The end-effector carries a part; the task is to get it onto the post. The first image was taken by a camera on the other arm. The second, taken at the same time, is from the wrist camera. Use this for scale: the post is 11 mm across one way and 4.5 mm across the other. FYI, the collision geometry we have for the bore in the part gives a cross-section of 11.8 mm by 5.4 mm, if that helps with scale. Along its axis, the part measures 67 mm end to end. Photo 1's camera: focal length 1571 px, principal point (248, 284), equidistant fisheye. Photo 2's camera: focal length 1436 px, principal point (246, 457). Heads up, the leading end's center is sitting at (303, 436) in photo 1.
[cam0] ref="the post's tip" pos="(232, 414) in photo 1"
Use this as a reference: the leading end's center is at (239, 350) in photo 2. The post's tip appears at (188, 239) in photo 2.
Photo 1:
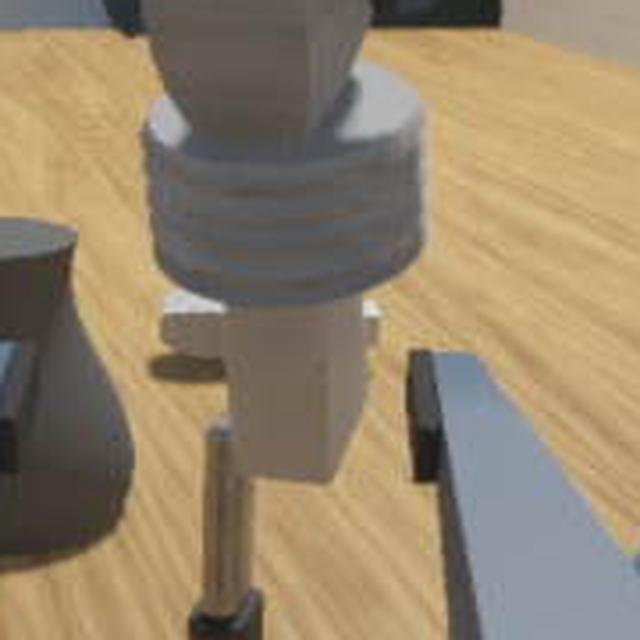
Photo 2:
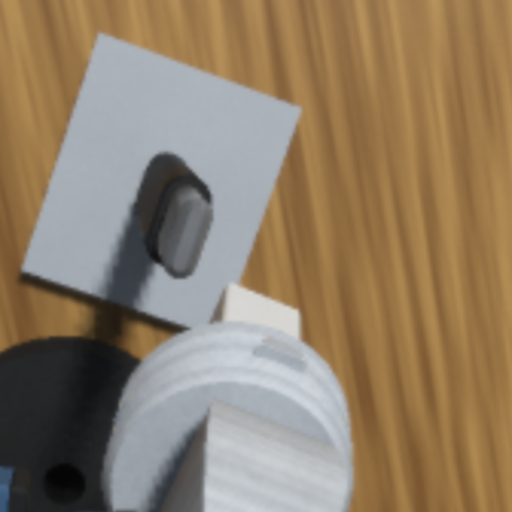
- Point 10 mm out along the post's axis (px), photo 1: (235, 331)

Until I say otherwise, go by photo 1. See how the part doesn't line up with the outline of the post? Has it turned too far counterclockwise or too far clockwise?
clockwise
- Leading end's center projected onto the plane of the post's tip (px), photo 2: (237, 346)
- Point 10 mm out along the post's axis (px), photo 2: (193, 248)
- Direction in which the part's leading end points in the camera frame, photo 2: [0.03, -0.47, 0.88]

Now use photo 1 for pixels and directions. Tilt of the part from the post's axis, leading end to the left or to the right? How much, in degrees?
6° right

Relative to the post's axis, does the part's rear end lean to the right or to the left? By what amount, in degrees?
6° left

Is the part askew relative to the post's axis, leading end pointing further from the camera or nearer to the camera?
Further
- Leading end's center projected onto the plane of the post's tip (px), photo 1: (302, 462)

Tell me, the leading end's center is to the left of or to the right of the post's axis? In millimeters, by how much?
7.9 mm right

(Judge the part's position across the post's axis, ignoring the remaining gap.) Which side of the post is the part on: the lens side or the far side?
the lens side

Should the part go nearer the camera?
No
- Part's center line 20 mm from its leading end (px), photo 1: (292, 272)
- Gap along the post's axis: 3.0 mm
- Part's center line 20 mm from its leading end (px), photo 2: (233, 417)

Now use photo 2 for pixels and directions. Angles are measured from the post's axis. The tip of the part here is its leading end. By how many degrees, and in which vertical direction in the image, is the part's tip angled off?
13° up

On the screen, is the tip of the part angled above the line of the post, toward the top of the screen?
Yes
